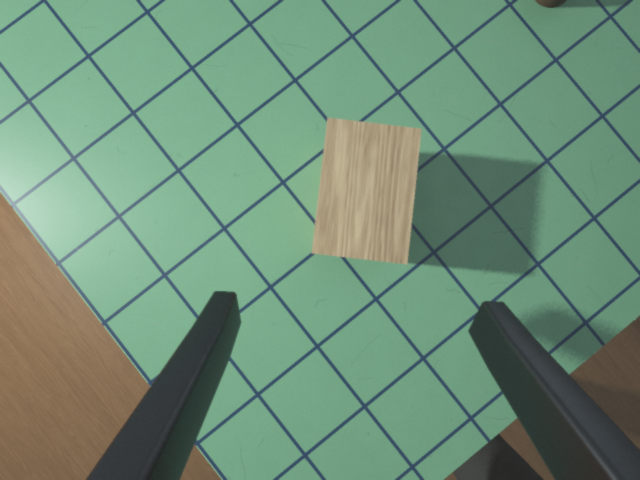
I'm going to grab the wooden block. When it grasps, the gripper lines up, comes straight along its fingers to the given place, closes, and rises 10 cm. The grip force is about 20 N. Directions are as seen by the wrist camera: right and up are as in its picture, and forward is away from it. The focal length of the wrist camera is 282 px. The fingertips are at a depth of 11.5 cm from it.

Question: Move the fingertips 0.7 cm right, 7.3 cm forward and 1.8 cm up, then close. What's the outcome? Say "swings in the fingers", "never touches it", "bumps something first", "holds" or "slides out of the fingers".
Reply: holds

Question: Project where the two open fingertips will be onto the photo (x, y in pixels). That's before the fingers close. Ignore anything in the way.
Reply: (281, 255) and (424, 261)

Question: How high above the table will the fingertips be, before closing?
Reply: 1.1 cm
